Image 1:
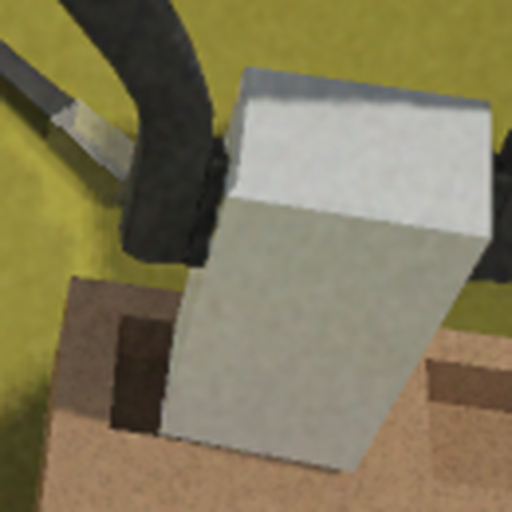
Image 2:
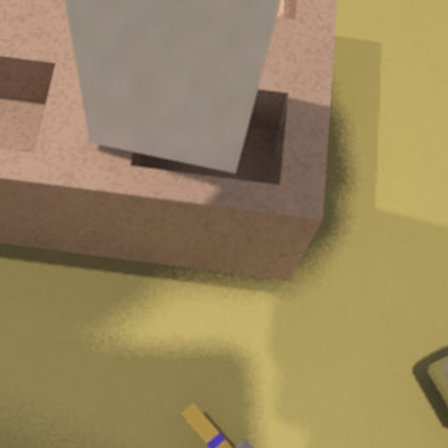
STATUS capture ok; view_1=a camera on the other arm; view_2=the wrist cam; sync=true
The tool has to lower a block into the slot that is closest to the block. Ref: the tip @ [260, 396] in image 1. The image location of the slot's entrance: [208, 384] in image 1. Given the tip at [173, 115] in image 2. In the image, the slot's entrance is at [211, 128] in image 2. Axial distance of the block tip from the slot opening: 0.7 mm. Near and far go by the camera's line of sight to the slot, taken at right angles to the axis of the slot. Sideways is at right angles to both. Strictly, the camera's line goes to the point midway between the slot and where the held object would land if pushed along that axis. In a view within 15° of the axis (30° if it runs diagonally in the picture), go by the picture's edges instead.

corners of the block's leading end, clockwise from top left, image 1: [180, 330], [352, 361], [346, 468], [164, 432]
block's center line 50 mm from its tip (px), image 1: [343, 190]
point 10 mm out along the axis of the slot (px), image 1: [222, 350]
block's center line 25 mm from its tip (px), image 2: [179, 13]
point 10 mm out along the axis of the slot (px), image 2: [215, 93]
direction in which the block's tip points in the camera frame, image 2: [-0.07, 0.27, 0.96]
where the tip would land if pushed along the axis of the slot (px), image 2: [173, 117]
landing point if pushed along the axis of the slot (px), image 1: [259, 399]
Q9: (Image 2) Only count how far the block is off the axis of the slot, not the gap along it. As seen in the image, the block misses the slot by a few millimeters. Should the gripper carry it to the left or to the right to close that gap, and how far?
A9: To the right, 8 mm
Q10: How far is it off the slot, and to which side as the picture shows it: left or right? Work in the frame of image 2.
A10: 8 mm to the left
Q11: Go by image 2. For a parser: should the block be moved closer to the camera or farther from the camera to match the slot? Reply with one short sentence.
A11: It should be moved closer to the camera.
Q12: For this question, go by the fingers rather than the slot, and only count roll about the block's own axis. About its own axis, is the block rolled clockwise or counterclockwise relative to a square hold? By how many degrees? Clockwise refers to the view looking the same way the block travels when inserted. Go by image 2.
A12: clockwise, 11 deg
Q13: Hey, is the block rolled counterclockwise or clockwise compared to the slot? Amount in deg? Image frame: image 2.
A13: clockwise, 4 deg
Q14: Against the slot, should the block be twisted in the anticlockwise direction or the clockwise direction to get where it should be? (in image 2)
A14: anticlockwise
